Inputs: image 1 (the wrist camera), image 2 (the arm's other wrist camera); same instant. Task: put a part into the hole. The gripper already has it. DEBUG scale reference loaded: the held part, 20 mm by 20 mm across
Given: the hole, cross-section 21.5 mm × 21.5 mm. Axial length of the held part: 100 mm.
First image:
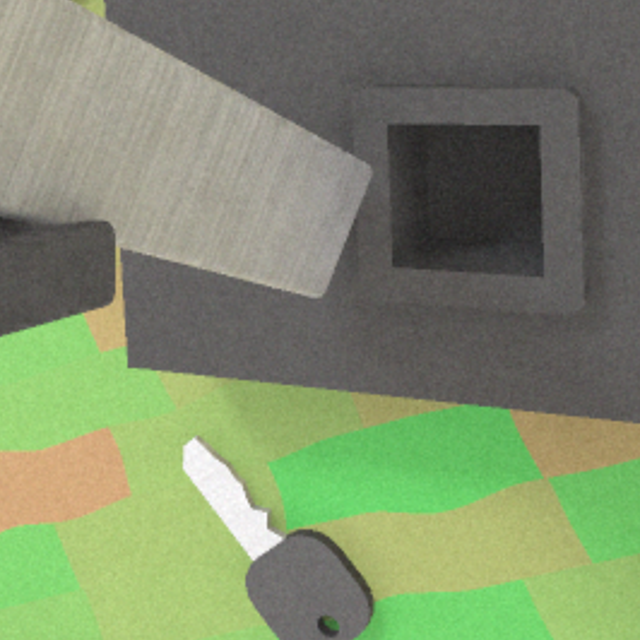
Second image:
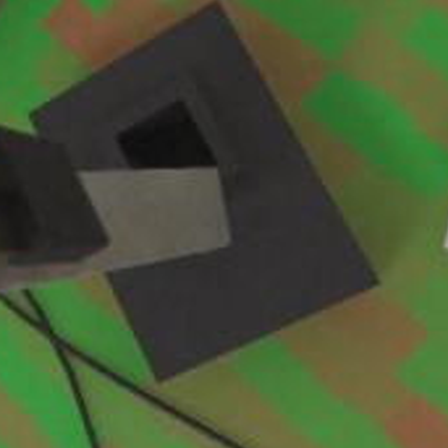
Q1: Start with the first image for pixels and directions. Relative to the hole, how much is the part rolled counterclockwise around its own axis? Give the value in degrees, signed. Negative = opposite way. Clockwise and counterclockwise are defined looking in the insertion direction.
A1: -18.3

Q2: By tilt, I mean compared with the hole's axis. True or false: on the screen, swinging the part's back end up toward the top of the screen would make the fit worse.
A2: True

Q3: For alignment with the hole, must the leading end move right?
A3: yes

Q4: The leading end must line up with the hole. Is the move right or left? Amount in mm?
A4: 21.5 mm right

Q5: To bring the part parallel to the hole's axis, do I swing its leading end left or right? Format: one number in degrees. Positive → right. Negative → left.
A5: -1.1
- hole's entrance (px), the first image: (463, 198)
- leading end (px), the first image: (284, 208)
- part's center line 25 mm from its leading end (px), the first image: (216, 181)
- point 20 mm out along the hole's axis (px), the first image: (425, 230)
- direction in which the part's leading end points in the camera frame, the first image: [0.48, 0.21, 0.85]
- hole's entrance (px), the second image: (164, 149)
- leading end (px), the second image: (188, 213)
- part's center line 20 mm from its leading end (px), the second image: (147, 218)
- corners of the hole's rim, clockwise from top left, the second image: (114, 136), (181, 97), (217, 163), (147, 201)
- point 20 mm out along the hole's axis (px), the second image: (148, 135)
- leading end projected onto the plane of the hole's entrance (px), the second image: (197, 218)
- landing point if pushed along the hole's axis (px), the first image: (318, 187)
